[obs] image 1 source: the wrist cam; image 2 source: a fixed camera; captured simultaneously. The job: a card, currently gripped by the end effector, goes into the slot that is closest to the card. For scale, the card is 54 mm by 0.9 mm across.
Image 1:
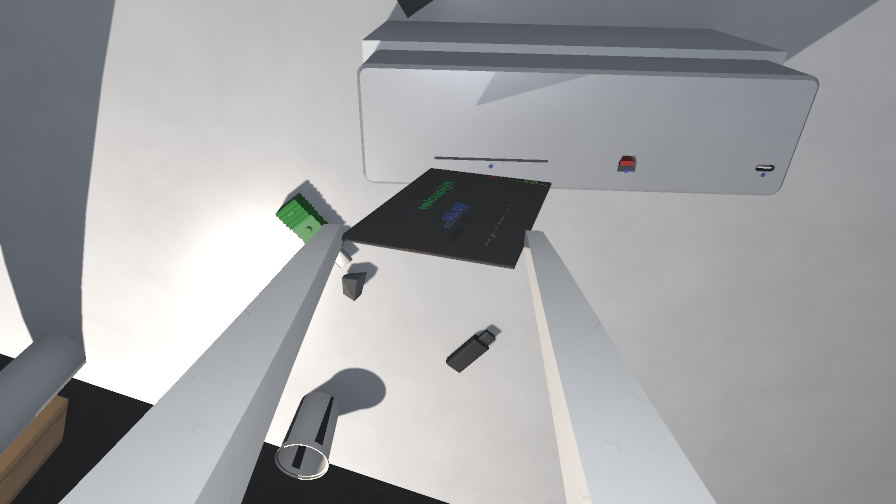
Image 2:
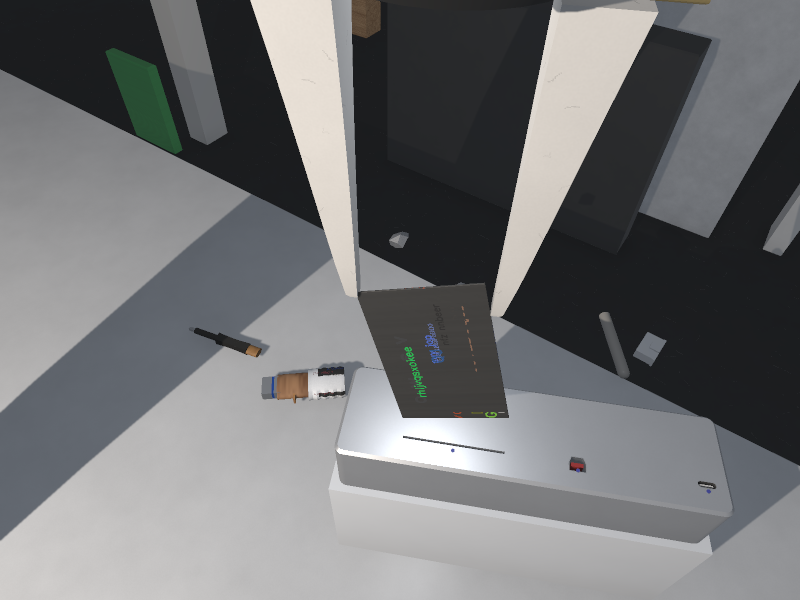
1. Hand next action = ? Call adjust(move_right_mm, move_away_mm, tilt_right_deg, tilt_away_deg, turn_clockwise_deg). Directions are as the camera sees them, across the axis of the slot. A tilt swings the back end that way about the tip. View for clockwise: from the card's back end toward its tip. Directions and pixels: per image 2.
adjust(2.0, -1.4, 16, -5, 0)
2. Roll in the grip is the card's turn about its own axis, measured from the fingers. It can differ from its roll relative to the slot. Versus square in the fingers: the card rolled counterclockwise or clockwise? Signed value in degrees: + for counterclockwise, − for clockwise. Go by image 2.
-1
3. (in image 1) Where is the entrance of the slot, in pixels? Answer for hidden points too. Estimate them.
(491, 159)
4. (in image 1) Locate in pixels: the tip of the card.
(489, 175)
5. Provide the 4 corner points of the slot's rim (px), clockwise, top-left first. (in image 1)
(436, 156), (546, 159), (545, 162), (436, 159)
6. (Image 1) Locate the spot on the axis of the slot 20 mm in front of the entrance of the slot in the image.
(493, 174)
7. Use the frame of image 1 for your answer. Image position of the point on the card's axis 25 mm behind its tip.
(475, 192)
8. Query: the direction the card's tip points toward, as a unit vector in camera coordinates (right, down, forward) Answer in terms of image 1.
[0.30, -0.39, 0.87]
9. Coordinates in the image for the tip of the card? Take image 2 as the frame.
(454, 417)
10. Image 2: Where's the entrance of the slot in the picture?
(453, 444)
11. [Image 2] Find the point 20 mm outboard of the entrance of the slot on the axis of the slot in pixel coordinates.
(457, 426)
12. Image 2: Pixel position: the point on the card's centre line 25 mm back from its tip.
(445, 385)
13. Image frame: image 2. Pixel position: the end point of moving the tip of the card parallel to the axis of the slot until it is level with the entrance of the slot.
(450, 441)
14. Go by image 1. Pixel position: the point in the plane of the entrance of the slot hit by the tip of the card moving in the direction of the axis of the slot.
(487, 156)
